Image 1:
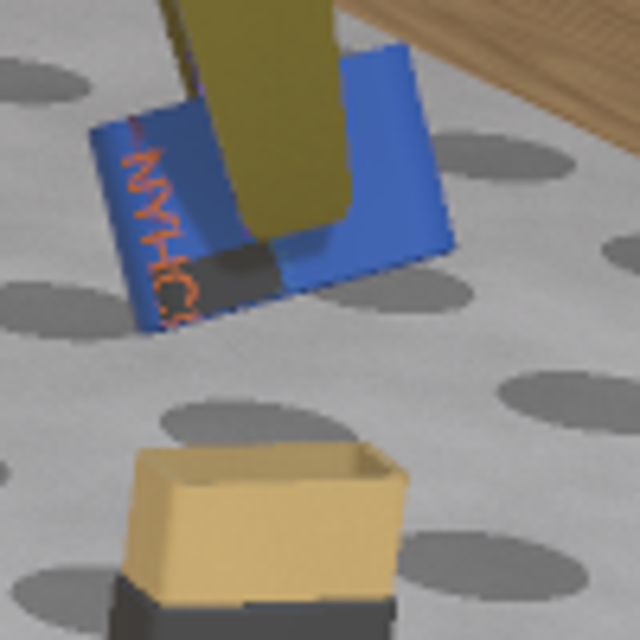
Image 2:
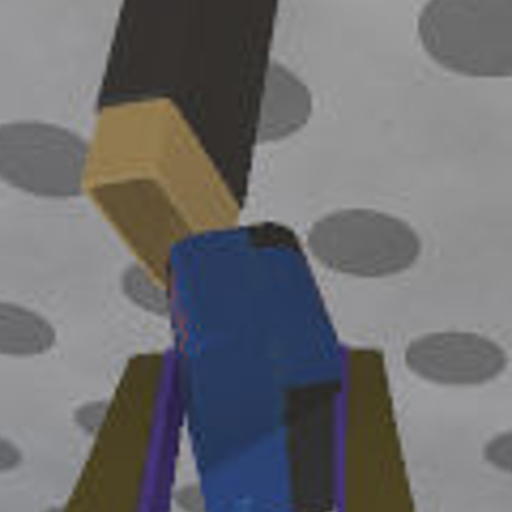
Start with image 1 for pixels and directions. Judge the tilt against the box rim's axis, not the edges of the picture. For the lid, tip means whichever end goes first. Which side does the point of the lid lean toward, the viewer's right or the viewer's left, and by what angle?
The viewer's right, 22°
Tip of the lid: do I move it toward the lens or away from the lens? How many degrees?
Away from the lens, 17°
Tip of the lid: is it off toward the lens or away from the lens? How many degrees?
Toward the lens, 17°
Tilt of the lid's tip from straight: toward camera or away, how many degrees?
Toward, 17°
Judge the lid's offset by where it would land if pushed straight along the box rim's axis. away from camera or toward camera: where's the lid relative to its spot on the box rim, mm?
away from camera, 10.0 mm
